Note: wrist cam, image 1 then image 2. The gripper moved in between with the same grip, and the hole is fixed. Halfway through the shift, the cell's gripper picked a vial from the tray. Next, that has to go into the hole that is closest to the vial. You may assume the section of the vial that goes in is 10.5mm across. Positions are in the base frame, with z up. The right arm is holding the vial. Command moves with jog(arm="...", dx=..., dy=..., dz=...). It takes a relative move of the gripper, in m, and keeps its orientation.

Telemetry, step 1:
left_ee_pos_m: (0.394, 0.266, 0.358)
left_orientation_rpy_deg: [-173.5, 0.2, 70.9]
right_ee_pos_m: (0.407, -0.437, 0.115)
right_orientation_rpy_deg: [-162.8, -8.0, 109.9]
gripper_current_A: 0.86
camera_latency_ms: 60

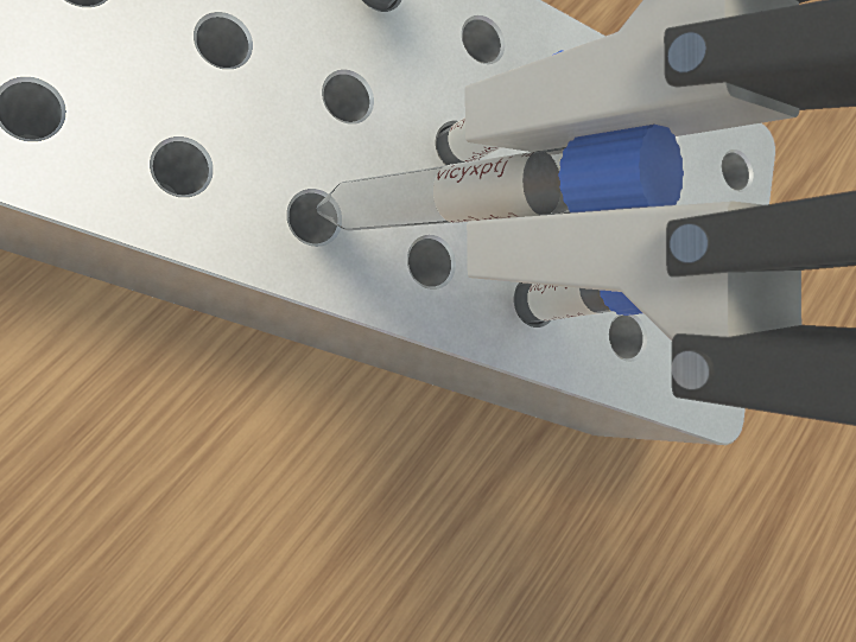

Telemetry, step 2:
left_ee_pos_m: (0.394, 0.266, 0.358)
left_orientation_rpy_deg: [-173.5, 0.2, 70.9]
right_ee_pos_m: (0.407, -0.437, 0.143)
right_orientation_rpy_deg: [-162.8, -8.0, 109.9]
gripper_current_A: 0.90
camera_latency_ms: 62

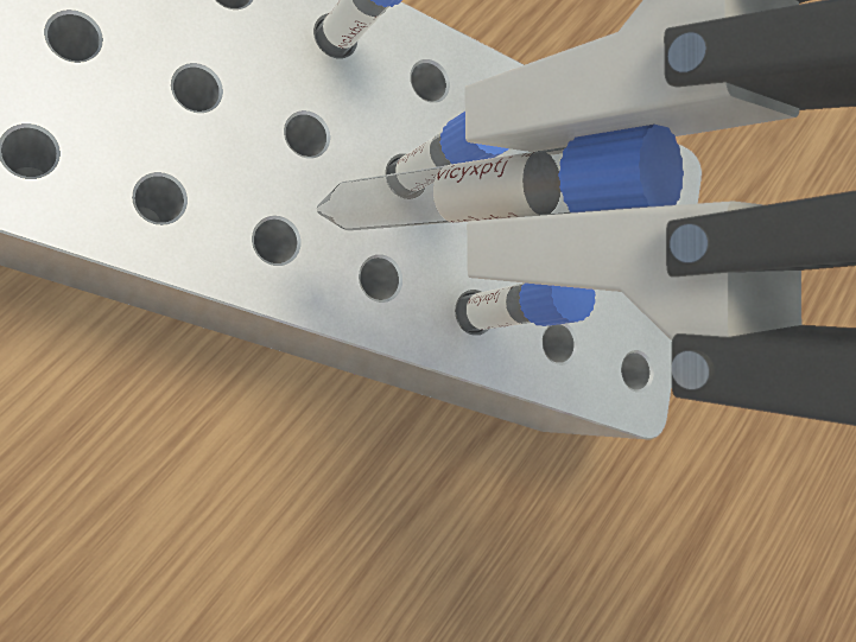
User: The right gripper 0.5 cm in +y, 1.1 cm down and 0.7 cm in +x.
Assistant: jog(arm="right", dx=0.007, dy=0.005, dz=-0.011)
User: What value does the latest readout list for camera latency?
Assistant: 62 ms
